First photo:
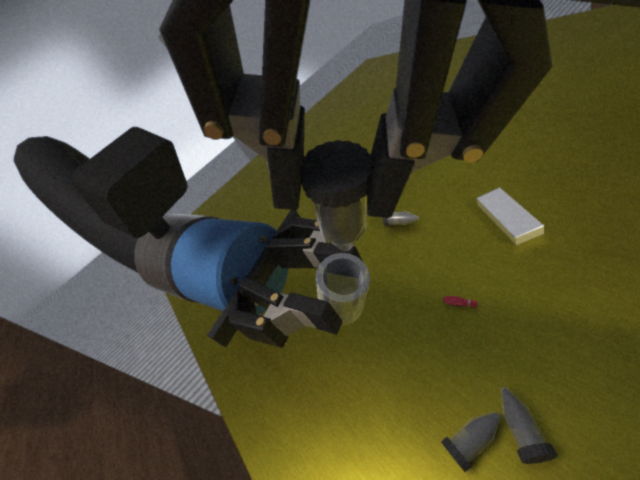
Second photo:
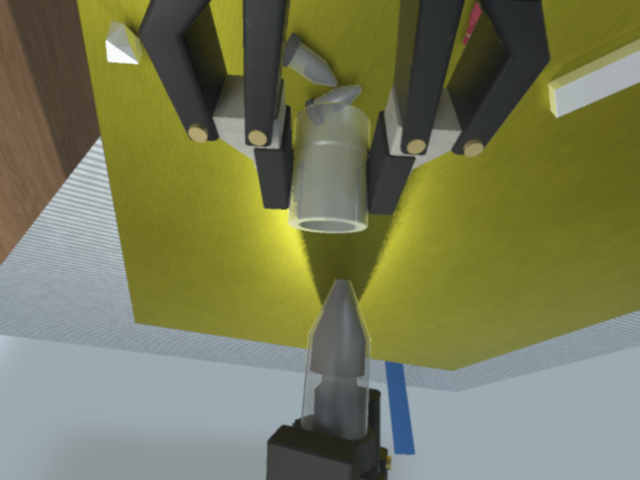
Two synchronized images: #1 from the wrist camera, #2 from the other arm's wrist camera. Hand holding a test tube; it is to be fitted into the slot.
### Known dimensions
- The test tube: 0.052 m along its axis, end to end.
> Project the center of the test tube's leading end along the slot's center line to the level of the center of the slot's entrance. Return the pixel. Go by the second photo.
(345, 226)
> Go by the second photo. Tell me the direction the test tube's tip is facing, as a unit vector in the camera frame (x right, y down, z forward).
[0.08, -0.97, 0.24]
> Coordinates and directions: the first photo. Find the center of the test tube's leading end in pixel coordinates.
(345, 246)
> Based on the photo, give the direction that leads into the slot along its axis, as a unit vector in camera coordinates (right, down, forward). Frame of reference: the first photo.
[0.03, 0.54, 0.84]
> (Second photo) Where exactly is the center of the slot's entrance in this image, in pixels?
(327, 226)
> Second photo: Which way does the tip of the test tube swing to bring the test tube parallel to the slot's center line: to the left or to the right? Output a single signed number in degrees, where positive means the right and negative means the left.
-2
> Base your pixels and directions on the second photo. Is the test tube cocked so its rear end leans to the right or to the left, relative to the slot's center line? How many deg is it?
left, 2 deg
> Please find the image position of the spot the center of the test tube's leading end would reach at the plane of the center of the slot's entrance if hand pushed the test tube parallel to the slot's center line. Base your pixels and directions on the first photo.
(344, 265)
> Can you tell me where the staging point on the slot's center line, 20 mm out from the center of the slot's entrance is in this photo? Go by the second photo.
(324, 283)
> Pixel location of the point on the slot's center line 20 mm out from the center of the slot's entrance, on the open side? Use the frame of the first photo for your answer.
(344, 256)
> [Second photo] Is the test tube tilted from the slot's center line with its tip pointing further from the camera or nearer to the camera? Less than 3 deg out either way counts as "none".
further
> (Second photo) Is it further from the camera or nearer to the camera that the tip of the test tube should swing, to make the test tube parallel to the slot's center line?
nearer
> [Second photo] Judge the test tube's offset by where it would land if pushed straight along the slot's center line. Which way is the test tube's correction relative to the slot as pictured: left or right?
Left
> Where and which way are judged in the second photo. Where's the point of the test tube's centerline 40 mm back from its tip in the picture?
(334, 411)
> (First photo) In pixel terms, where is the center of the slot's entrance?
(343, 276)
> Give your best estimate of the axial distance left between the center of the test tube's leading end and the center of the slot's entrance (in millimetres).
18.5 mm
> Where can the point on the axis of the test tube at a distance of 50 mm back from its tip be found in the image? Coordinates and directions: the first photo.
(335, 168)
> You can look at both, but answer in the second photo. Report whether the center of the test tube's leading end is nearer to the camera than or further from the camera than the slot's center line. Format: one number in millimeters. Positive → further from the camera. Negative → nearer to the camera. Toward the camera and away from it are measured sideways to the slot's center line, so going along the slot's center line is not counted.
-1.5
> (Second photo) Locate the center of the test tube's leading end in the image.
(343, 280)
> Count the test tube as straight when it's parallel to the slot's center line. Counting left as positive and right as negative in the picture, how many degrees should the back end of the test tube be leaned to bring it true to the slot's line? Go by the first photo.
-6°
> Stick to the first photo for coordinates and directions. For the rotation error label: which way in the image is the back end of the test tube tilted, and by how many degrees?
Left, 6°
